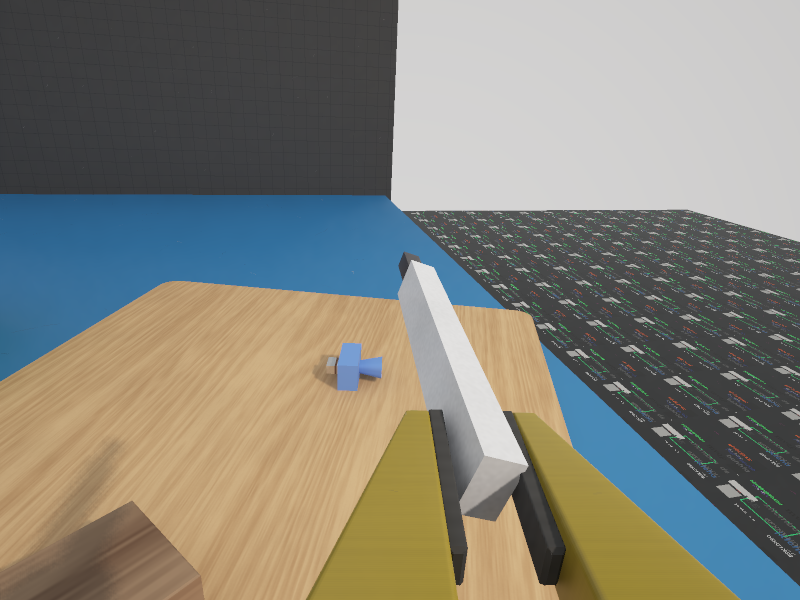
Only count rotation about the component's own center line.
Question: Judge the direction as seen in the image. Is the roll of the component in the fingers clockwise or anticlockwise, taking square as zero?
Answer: clockwise
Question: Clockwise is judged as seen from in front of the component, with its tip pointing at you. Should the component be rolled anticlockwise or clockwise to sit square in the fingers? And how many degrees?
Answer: clockwise, 18°
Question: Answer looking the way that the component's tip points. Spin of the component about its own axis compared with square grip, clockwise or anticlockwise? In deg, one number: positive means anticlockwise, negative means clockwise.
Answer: -18
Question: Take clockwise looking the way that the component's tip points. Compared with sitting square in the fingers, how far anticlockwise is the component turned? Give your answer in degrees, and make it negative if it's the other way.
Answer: -18
